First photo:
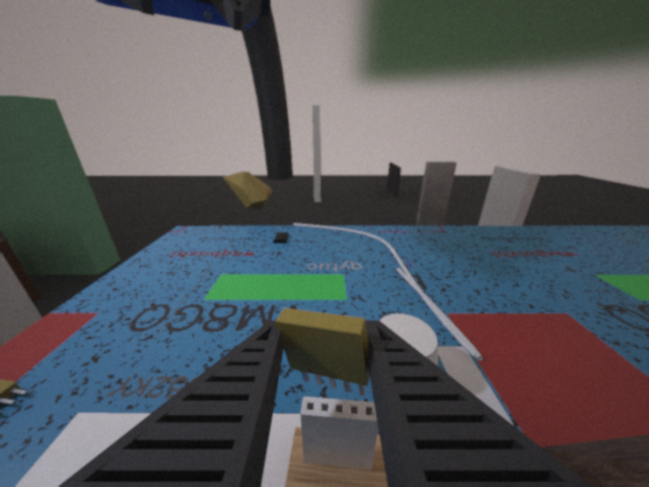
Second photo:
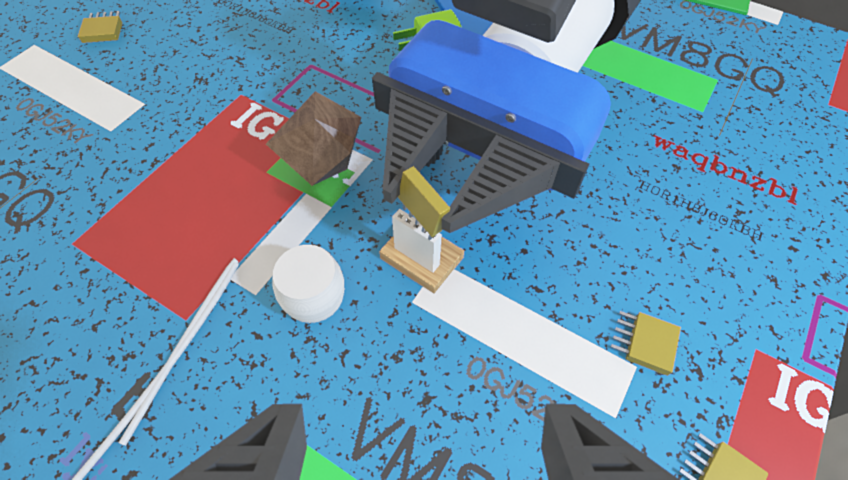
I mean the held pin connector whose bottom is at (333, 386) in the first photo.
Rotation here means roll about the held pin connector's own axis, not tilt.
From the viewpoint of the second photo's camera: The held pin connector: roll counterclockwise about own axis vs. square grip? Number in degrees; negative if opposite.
-20
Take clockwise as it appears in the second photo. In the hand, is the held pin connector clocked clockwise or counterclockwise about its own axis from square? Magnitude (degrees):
clockwise, 20°
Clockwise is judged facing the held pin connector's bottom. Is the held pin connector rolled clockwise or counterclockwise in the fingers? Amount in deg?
counterclockwise, 20°
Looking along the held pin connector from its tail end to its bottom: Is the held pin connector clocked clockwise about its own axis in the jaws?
yes
